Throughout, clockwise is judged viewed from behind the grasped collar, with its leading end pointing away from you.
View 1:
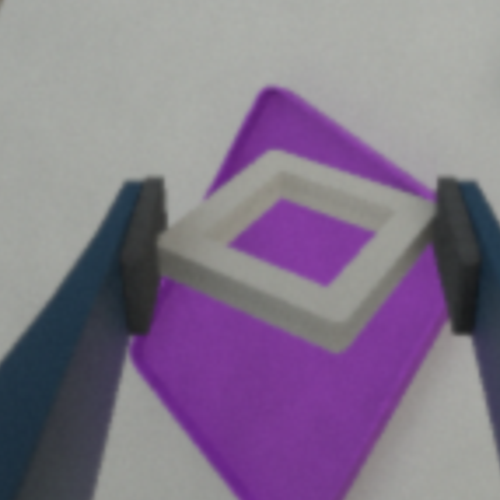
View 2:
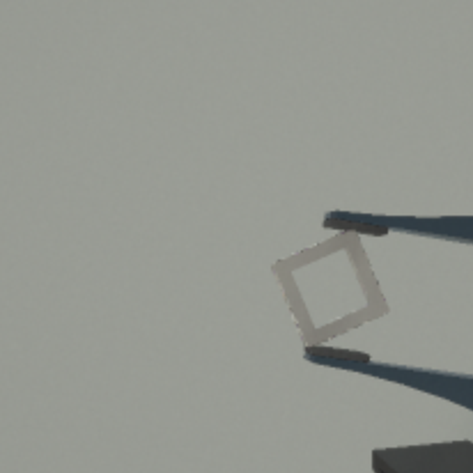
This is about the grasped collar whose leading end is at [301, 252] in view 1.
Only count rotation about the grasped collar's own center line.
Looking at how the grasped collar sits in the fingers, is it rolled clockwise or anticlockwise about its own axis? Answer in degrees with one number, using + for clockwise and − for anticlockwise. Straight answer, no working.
32
